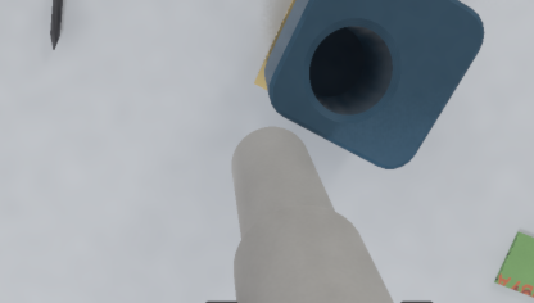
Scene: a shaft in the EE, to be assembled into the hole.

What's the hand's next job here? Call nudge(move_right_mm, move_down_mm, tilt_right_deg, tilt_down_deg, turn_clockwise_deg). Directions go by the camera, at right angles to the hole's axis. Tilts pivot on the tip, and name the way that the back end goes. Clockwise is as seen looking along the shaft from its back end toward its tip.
nudge(22.8, -24.5, -5, -9, 0)
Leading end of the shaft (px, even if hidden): (269, 163)
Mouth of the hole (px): (351, 72)
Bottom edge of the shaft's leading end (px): (268, 192)
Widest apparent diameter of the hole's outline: 91 px
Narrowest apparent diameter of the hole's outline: 82 px
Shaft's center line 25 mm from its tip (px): (280, 198)
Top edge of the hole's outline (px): (355, 26)
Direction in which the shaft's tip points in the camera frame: [-0.08, -0.56, 0.82]
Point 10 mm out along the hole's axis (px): (357, 75)
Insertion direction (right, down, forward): [0.00, -0.43, 0.90]

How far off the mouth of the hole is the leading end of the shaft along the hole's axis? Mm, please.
Can't tell exactly when looking along the axis: probably 0 to 8 mm. A look from the side would help.
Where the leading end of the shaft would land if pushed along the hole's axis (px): (269, 160)
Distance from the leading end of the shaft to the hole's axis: 33 mm
